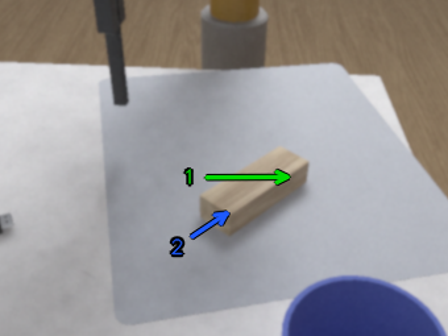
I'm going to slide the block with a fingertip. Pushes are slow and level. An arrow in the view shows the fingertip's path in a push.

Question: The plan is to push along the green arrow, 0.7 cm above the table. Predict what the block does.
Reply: It slides, and turns clockwise by about 25° (seen from above).
